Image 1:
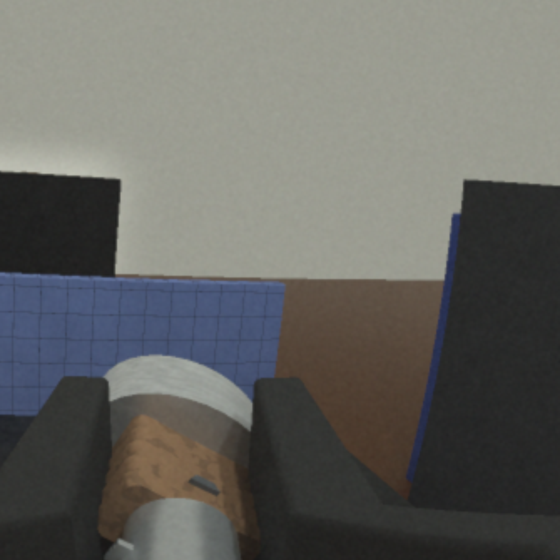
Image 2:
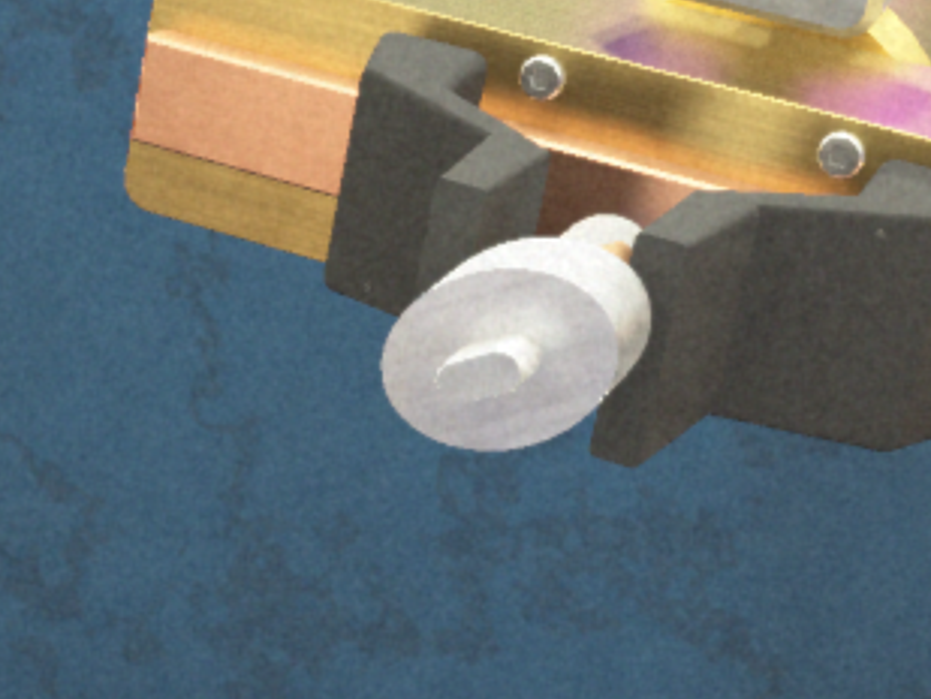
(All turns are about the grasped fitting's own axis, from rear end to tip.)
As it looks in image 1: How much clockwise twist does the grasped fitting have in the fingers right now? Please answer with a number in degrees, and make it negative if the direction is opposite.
+32
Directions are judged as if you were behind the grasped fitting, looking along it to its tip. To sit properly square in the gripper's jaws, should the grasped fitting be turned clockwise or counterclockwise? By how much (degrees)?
Counterclockwise, 32 degrees
